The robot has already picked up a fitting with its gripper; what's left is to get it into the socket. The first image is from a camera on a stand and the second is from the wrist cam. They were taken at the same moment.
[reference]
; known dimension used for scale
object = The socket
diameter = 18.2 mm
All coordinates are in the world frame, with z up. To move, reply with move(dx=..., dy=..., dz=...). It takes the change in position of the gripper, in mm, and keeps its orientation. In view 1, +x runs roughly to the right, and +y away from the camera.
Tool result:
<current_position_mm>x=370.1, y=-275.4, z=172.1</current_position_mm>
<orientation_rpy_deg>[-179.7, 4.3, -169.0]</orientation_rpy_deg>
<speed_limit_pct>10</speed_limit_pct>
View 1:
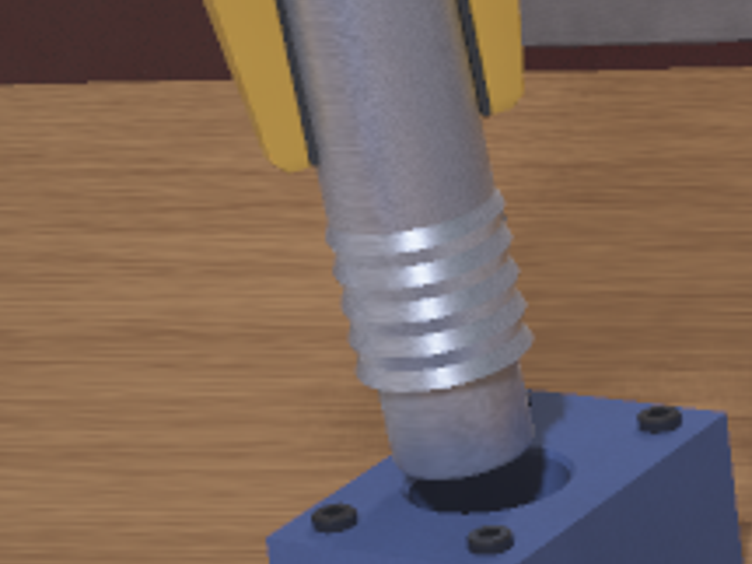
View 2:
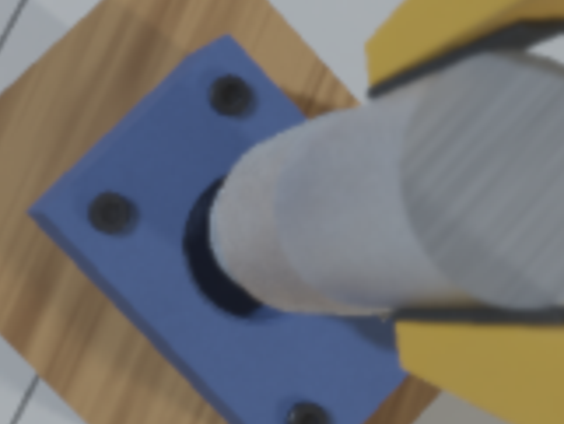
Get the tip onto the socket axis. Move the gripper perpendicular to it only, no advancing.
move(dx=2.1, dy=-0.1, dz=0.0)
